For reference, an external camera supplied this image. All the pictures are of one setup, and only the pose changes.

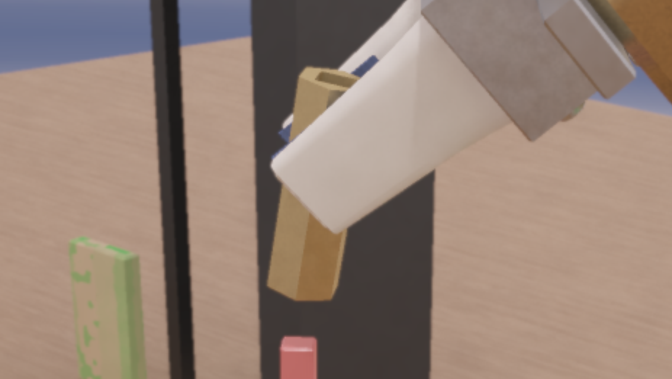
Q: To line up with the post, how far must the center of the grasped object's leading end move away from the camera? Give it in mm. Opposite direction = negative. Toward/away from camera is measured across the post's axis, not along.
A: -2.0
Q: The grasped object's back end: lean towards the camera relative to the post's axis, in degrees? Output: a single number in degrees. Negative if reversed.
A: 4
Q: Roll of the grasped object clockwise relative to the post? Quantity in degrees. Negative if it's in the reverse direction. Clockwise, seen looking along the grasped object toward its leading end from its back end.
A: 7
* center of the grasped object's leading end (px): [302, 287]
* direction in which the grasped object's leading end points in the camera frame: [-0.24, 0.88, 0.41]

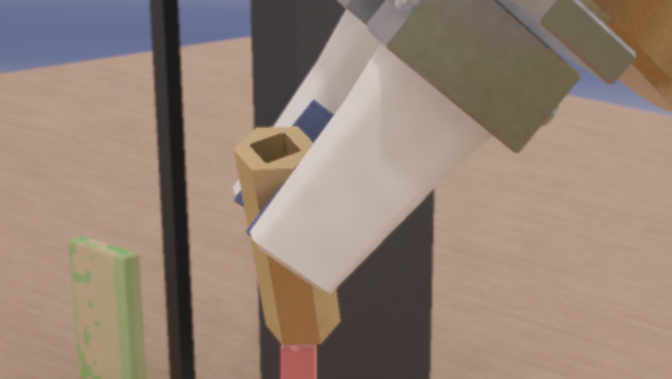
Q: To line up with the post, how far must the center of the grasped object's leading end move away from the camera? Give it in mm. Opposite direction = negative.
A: 0.7
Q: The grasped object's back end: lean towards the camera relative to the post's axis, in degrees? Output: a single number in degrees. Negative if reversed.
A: 21
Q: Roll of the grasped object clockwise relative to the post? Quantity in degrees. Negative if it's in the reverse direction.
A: -30
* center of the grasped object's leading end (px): [303, 324]
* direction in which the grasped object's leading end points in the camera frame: [-0.03, 0.72, 0.70]

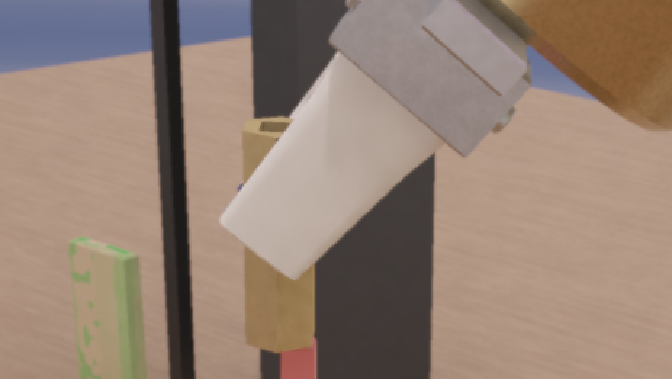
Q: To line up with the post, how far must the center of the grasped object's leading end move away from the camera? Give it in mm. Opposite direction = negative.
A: 2.7
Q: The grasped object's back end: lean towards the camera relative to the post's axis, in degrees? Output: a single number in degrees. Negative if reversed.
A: 2
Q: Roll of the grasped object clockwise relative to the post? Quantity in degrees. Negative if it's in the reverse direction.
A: 0
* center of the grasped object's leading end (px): [280, 338]
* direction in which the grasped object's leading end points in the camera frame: [-0.09, 0.91, 0.41]

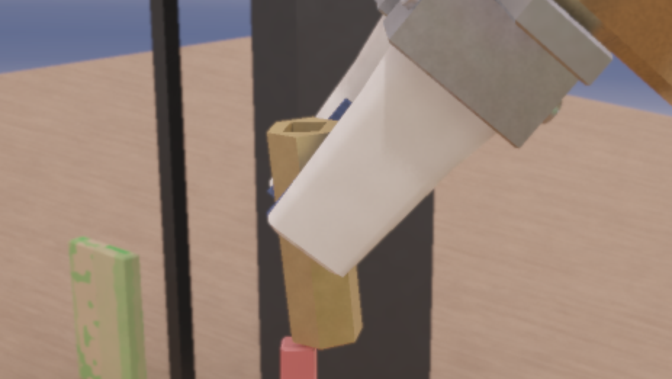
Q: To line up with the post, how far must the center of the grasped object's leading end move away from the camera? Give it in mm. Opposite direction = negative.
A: -0.1
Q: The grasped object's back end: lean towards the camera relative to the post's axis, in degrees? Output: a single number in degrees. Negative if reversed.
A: 1
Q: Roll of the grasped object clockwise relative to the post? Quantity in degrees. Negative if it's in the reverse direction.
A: 9
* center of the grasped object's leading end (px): [327, 335]
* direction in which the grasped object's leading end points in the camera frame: [0.02, 0.91, 0.41]

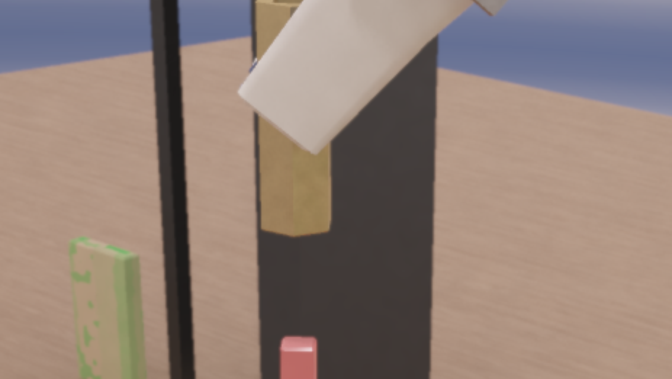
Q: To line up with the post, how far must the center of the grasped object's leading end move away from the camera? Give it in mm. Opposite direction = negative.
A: 0.0
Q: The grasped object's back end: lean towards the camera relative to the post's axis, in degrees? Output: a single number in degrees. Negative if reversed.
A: 0
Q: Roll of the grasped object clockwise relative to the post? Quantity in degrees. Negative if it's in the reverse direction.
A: 0
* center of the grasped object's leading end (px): [296, 225]
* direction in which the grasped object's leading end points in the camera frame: [-0.07, 0.92, 0.38]

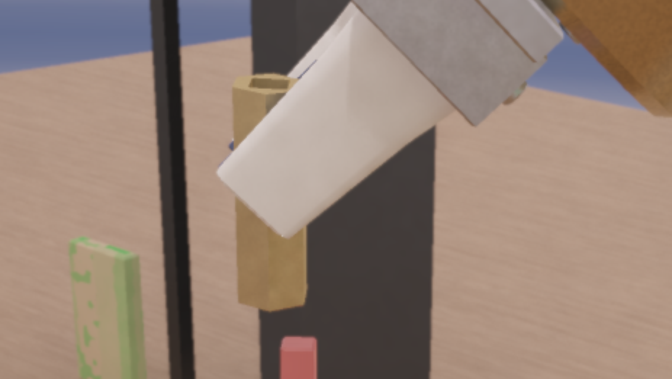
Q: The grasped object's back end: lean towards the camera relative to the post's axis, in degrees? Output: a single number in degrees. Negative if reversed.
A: 3
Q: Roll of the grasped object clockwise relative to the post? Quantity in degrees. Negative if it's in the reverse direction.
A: 0
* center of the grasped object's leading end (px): [272, 297]
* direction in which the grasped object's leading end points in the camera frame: [-0.09, 0.90, 0.43]

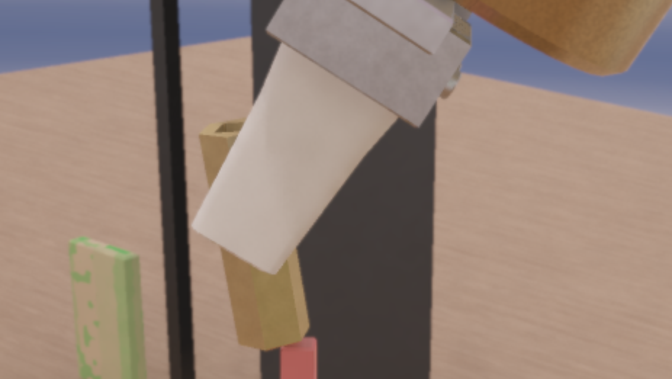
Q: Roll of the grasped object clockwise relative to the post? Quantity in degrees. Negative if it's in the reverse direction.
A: 8
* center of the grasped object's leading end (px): [274, 336]
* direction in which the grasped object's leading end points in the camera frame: [0.07, 0.91, 0.41]
